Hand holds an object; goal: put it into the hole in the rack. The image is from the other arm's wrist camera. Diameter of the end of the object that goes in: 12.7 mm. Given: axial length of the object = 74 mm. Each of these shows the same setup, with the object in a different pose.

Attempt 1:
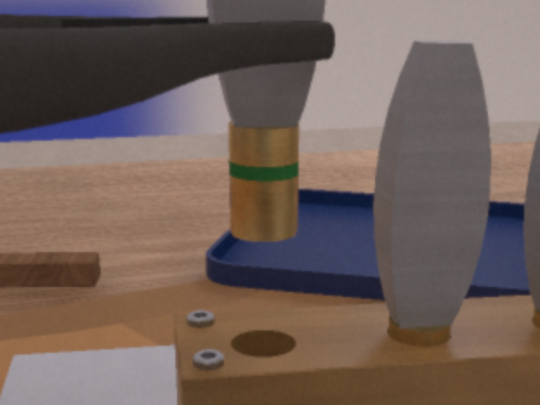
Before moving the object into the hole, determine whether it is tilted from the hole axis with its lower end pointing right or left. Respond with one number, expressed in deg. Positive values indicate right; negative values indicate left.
0
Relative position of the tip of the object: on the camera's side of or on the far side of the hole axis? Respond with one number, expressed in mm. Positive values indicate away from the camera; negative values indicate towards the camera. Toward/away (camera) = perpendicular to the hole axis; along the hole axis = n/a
0.0
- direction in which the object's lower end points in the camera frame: [-0.02, 0.93, 0.37]

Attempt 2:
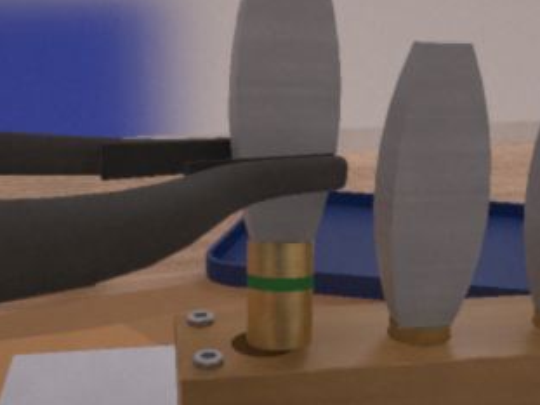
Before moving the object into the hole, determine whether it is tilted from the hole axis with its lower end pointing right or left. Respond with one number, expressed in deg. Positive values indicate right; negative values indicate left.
0
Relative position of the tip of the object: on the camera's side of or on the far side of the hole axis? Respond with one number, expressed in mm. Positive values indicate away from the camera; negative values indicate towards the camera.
-2.8
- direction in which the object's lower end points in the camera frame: [-0.02, 0.98, 0.18]

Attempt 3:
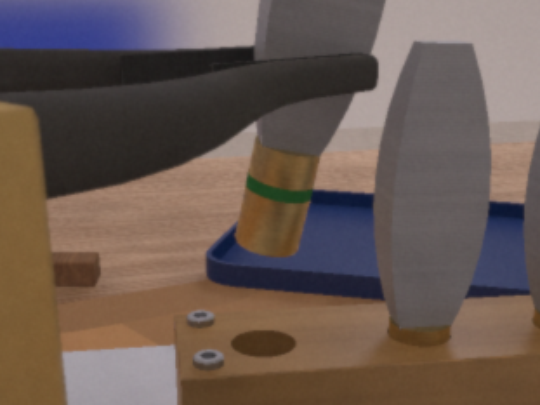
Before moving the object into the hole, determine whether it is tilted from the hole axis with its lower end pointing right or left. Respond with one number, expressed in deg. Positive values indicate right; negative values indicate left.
-12
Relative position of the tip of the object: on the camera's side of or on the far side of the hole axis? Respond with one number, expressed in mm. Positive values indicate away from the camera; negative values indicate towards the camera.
5.7
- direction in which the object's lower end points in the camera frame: [-0.22, 0.87, 0.43]

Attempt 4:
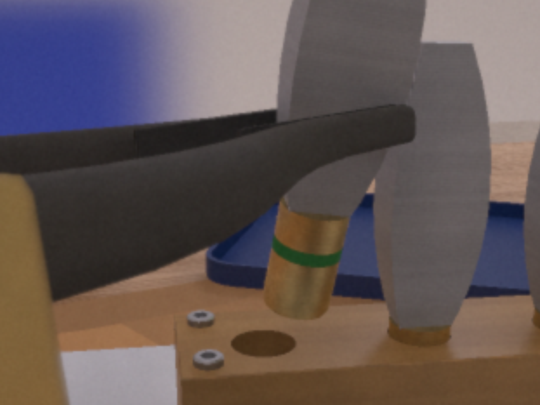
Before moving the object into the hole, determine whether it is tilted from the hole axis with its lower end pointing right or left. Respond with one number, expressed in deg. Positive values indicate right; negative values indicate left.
-9
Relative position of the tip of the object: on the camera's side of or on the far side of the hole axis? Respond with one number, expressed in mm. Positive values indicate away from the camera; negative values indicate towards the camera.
-4.7
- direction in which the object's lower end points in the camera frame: [-0.18, 0.85, 0.50]

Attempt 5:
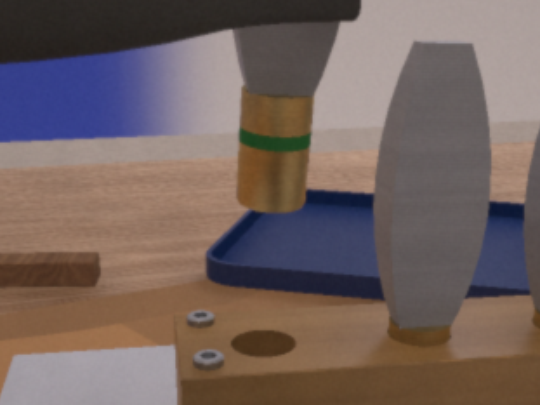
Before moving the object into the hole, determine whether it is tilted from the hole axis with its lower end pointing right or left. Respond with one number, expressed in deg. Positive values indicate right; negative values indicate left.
-4
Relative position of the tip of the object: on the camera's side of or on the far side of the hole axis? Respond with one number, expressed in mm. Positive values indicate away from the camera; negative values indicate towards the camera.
-1.3
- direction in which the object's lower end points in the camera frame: [-0.08, 0.89, 0.45]

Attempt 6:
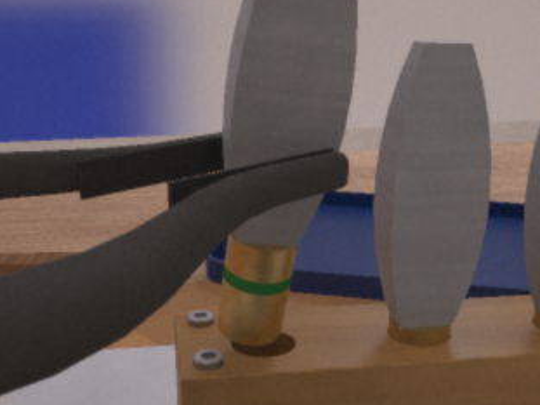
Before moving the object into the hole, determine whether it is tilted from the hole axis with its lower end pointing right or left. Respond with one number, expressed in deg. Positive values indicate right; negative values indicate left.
-8
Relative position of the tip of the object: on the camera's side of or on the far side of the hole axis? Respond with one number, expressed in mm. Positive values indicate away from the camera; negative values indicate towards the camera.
-2.0
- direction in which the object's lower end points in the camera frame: [-0.16, 0.86, 0.49]

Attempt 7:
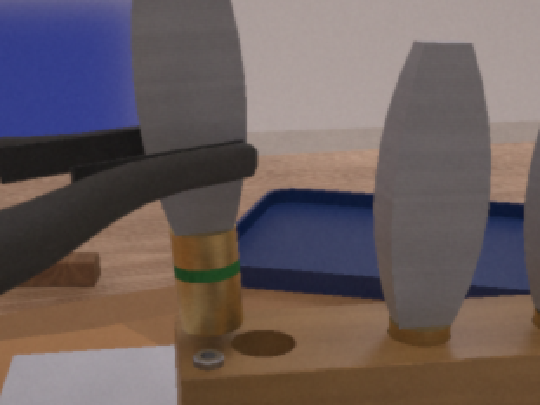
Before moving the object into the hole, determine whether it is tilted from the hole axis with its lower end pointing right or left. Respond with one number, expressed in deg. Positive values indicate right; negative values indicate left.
4
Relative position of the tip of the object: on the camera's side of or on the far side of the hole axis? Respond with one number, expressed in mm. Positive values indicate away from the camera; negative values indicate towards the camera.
3.2
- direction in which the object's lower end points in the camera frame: [0.05, 0.92, 0.39]

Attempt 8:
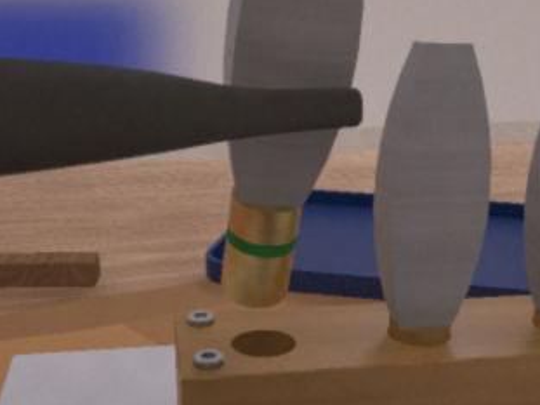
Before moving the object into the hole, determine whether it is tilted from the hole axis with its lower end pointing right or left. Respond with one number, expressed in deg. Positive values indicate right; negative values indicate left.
-7
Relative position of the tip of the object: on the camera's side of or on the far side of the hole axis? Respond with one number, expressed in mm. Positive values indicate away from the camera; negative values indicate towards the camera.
-2.4
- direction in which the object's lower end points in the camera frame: [-0.15, 0.80, 0.57]
